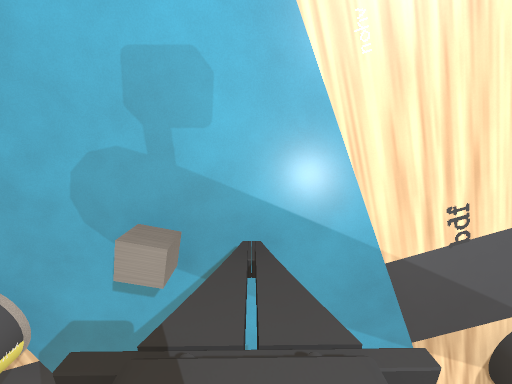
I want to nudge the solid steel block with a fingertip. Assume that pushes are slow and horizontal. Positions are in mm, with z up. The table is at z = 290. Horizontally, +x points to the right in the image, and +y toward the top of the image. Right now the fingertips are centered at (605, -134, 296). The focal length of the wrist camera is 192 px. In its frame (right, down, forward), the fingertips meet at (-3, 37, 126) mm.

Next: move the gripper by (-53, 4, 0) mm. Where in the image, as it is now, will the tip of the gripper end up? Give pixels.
(169, 244)

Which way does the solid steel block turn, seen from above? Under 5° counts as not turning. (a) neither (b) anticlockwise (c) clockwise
b
